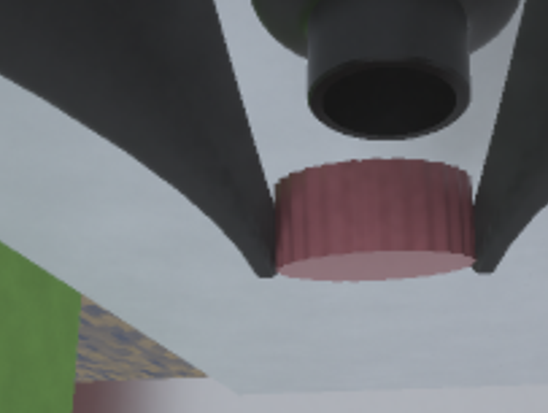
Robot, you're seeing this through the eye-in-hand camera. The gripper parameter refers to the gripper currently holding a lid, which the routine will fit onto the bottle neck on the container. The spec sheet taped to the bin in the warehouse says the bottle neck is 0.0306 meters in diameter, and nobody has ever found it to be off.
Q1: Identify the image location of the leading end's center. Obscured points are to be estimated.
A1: (372, 186)
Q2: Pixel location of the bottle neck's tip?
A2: (389, 104)
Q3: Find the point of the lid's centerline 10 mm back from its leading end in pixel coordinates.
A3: (375, 237)
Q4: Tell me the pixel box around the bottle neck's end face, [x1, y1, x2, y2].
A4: [310, 60, 468, 140]
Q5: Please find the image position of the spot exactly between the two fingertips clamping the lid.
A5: (375, 246)
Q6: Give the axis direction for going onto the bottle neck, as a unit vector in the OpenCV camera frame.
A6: [-0.02, -0.96, 0.27]
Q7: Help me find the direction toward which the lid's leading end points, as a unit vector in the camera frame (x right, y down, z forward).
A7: [-0.05, -0.99, 0.10]
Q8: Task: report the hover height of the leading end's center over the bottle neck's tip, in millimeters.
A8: 13 mm
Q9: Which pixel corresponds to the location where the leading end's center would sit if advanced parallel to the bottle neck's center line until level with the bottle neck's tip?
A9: (371, 126)
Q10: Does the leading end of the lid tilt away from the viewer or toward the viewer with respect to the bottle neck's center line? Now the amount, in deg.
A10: Toward, 10°
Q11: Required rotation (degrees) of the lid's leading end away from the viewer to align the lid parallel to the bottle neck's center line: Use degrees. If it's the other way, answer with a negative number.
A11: 10
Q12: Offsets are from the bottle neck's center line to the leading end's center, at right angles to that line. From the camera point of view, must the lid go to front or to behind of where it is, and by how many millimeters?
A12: To front, 8 mm
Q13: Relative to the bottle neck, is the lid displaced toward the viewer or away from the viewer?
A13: Away from the viewer
